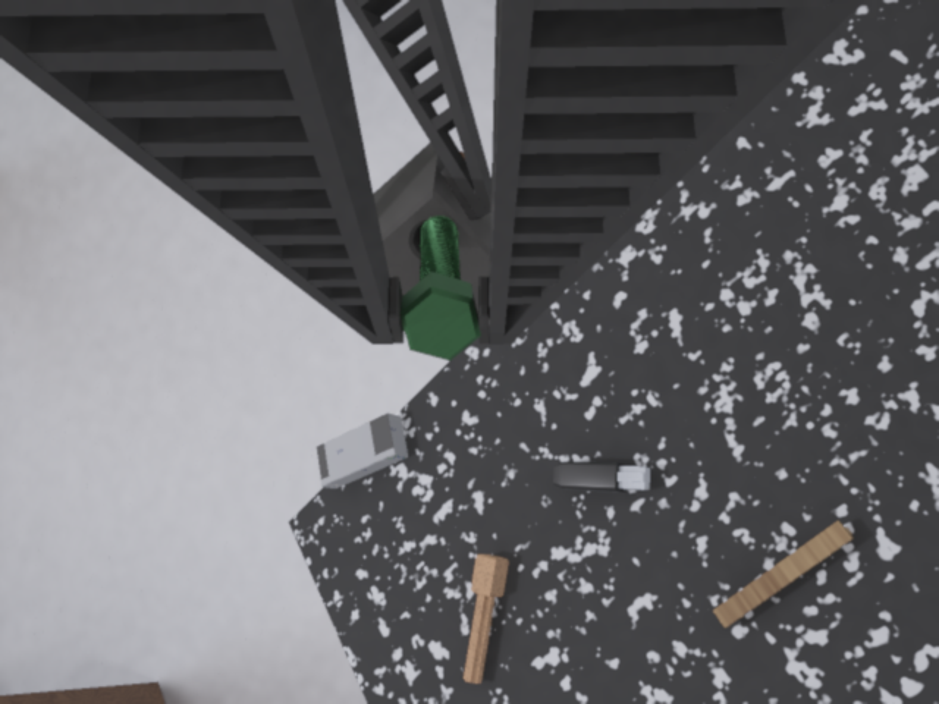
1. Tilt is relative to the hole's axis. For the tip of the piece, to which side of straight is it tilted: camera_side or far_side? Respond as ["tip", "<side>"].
["tip", "far_side"]

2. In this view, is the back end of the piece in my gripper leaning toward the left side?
No

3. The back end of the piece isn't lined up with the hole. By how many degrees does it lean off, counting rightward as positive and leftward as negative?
+2.0°

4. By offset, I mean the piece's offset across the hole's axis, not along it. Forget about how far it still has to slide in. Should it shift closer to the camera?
No

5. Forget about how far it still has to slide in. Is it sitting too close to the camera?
Yes

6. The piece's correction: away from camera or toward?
Away from the camera.

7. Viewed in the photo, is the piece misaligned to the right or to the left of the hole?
Right

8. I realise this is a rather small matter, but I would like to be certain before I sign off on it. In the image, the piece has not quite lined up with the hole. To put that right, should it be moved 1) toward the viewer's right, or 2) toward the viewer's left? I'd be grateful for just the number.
2
